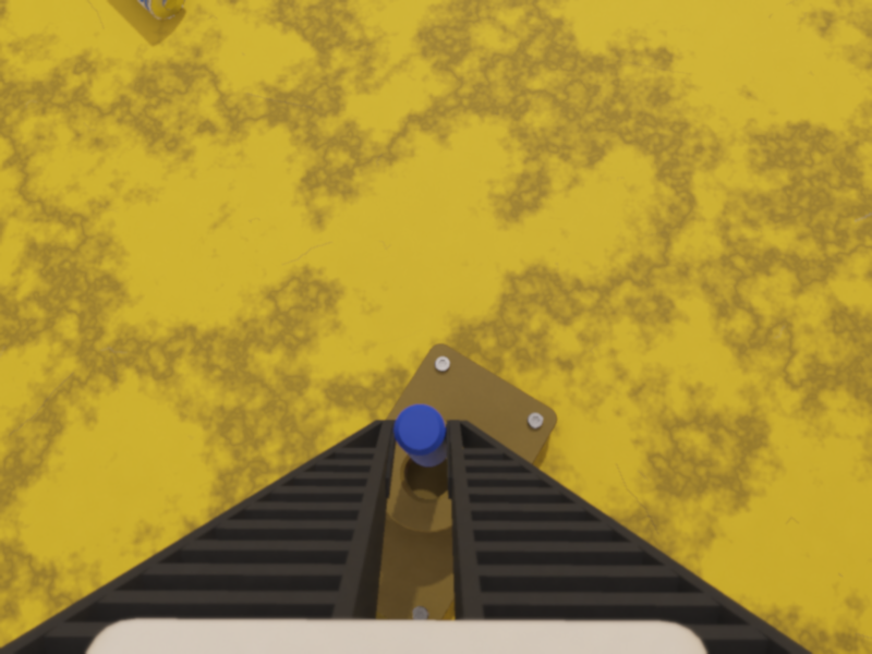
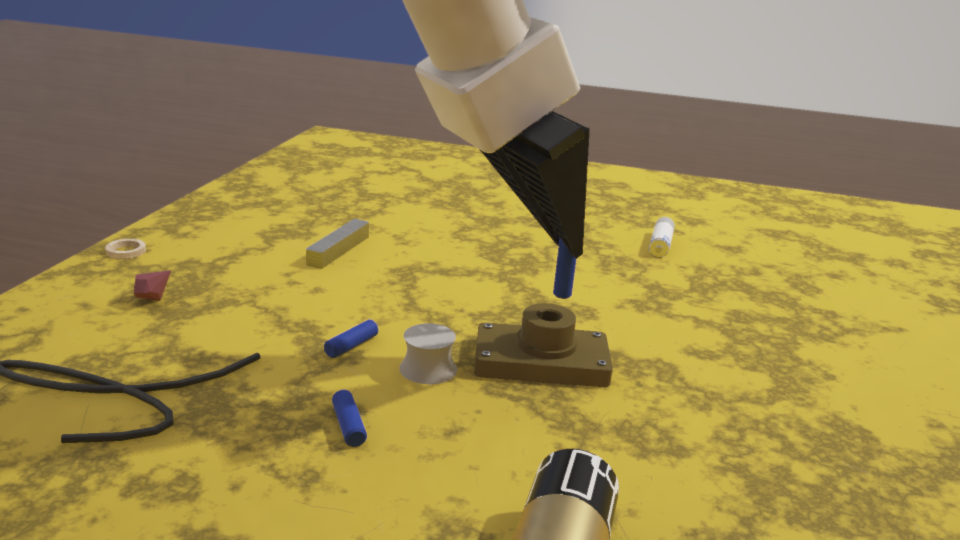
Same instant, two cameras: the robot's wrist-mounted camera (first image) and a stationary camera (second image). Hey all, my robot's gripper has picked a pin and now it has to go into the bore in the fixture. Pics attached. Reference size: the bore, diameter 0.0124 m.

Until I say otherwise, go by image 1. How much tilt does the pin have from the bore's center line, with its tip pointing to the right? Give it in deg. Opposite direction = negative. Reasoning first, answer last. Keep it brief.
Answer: Tip at [428, 445]
30 mm back along its center line: [420, 431]
If it were straight, that would be at [423, 434]
The difference has a component of 2.5 px to the left
At about 5.04 px/mm, that's 2.5 / 5.04 = 0.5 mm
Its tail end leans asin(0.5 / 30) = 1° that way, so its tip points to the right
Answer: 1
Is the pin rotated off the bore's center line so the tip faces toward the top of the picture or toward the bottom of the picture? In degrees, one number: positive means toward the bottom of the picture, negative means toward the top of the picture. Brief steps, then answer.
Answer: Tip at [428, 445]
30 mm back along its center line: [420, 431]
If it were straight, that would be at [423, 434]
The difference has a component of 3.0 px toward the top of the picture
At about 5.08 px/mm, that's 3.0 / 5.08 = 0.6 mm
Its tail end leans asin(0.6 / 30) = 1° that way, so its tip points toward the bottom of the picture
Answer: 1
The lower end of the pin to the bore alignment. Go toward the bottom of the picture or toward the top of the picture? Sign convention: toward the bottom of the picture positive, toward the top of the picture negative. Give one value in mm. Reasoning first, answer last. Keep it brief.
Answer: Tip at [428, 445], bore at [428, 474]
Gap along the axis ≈ 10.4 mm
Pushed straight in, it lands at [430, 448]
Its miss has a component of 25.3 px toward the top of the picture
Scale that way ≈ 4.03 px/mm
Offset = 25.3 / 4.03 = 6.3 mm
Answer: 6.3
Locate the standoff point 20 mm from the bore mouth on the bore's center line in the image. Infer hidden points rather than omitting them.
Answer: [424, 470]
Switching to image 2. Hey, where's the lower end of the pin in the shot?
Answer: [562, 295]
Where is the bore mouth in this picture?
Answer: [549, 315]
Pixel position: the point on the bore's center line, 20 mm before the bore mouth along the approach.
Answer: [553, 280]
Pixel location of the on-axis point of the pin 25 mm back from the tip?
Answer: [567, 251]
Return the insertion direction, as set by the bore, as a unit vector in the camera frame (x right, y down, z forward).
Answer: [-0.07, 0.91, 0.41]
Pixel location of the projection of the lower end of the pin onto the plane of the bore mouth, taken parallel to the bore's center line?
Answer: [560, 313]
